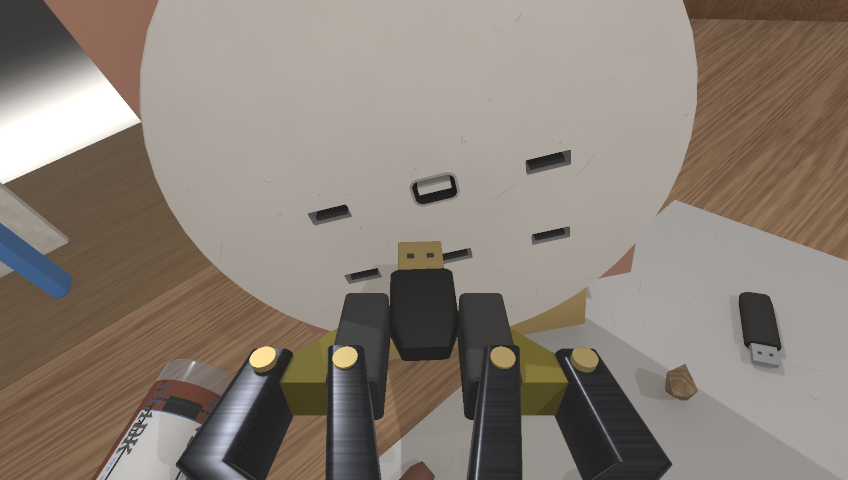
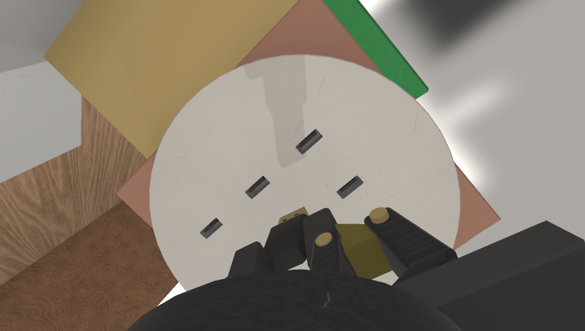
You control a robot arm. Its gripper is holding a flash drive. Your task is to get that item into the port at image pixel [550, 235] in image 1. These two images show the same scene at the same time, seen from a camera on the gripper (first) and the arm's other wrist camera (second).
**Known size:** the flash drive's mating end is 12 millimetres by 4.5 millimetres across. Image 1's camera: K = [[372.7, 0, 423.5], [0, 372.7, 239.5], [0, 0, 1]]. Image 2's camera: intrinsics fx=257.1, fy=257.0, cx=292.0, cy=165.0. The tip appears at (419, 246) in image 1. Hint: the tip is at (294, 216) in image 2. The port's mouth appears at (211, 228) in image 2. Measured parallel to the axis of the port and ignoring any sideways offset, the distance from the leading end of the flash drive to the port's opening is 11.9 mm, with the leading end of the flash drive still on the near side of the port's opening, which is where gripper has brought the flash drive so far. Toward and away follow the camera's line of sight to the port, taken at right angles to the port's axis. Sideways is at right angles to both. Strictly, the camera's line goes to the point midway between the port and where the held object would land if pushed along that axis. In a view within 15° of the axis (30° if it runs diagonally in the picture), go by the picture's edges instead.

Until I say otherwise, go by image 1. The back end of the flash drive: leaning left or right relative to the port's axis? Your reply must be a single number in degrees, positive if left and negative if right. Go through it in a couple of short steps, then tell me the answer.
Tip at (419, 246)
30 mm back along its center line: (425, 339)
If it were straight, that would be at (425, 337)
The difference has a component of 1.0 px left
At about 4.34 px/mm, that's 1.0 / 4.34 = 0.2 mm
Its back end leans asin(0.2 / 30) = 0° that way
Answer: 0
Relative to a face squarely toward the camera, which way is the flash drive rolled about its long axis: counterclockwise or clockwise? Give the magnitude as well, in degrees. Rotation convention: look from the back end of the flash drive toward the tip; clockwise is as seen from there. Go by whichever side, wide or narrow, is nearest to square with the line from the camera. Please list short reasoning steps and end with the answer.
Across its tip, its midline runs from (398, 247) to (440, 246)
Square to the camera, that would run from (398, 248) to (440, 245)
So it's rolled about 2° clockwise
Answer: 2° clockwise
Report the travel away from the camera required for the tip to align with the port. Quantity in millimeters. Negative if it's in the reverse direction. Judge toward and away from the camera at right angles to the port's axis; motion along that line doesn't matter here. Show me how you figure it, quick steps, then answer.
Image 1: tip at (419, 246), port at (550, 235)
Image 2: tip at (294, 216), port at (211, 228)
Let g be the gap along the axis, d the offset away from image 1's camera, and s the offset to the right in image 1
s ≈ -38.8 mm
In image 1 it looks -11.3 mm out along the axis: 0.72 g + 0.68 d + 0.15 s = -11.3
In image 2 it looks 24.4 mm across the axis (right is positive): -1.0 d - 0.09 s = 24.4
Solving: g = 12.1 mm, d = -20.9 mm
Answer: 20.9
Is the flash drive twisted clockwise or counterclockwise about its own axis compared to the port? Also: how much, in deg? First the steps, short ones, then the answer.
Across its tip, its midline runs from (398, 247) to (440, 246)
Matched to the port, that would run from (399, 251) to (440, 242)
So it's rolled about 14° clockwise
Answer: 14° clockwise
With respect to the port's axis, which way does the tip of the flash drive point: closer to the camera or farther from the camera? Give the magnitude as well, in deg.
1° closer
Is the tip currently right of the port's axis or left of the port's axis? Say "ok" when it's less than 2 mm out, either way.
left
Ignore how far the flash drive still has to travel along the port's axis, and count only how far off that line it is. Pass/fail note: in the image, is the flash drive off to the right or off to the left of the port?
Off to the left
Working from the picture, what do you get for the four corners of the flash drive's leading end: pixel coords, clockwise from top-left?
(398, 241), (440, 240), (440, 251), (398, 253)
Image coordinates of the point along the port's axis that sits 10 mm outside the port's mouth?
(560, 257)
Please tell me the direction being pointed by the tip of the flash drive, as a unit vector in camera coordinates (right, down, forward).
[-0.05, -0.69, 0.73]
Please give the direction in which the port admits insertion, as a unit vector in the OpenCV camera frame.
[-0.05, -0.67, 0.74]
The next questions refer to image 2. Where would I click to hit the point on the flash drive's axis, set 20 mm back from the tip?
(289, 239)
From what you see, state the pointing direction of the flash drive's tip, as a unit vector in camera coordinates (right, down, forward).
[0.08, -0.21, 0.97]
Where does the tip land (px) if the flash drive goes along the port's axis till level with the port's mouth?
(295, 205)
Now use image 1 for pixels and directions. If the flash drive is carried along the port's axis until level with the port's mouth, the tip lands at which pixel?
(418, 220)
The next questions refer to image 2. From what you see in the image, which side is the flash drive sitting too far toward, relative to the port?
The right
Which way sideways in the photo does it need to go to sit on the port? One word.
left
